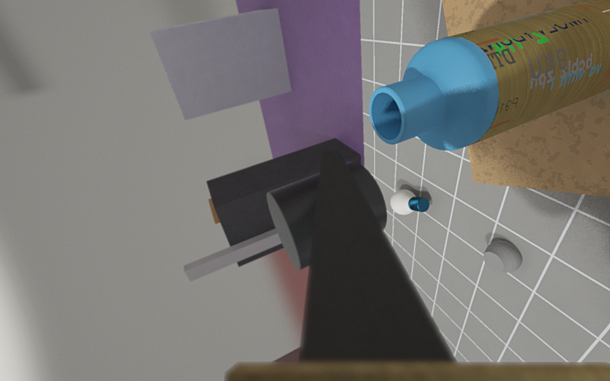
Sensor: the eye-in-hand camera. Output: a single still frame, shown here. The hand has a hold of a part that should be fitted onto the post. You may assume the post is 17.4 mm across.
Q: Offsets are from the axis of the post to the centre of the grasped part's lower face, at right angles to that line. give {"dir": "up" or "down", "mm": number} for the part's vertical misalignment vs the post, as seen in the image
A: {"dir": "down", "mm": 19.6}

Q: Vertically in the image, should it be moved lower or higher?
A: Higher

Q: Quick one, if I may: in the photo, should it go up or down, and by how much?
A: Up, 19.6 mm

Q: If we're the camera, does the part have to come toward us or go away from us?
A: away from us

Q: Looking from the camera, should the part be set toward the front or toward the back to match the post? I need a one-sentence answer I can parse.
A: It should be set toward the back.
